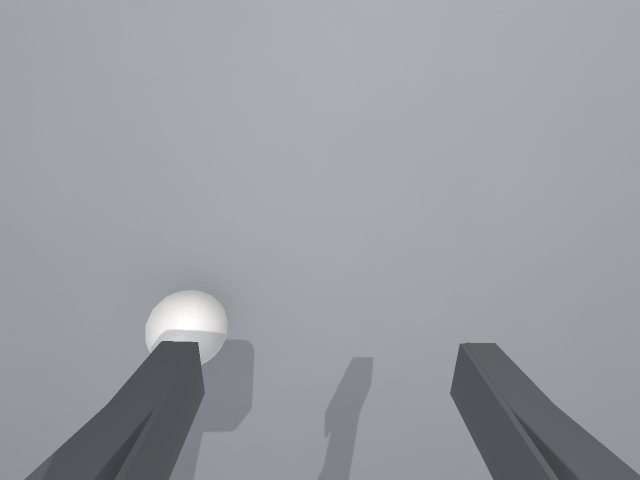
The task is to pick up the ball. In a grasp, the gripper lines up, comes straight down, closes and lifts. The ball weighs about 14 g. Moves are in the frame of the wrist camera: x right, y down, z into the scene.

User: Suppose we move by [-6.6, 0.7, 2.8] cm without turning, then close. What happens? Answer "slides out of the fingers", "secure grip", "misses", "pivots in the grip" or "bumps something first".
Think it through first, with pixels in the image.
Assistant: Open fingertips: [59, 357] and [256, 358]
Their height above the table: 4.1 cm
Way in: clear.
Between the pads: nothing. They close 0.6 cm short of it.
Answer: misses

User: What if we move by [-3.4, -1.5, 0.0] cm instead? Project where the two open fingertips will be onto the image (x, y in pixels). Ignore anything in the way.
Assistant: [91, 317] and [345, 318]

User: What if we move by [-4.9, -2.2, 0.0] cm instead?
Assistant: [40, 295] and [295, 297]

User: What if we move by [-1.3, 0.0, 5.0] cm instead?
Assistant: [214, 324] and [381, 325]

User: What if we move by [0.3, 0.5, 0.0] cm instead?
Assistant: [211, 385] and [463, 386]

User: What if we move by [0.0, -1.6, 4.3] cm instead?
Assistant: [239, 291] and [414, 293]

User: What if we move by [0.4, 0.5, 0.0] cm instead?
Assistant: [215, 385] and [467, 386]

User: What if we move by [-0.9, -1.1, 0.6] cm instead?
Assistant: [181, 326] and [419, 327]
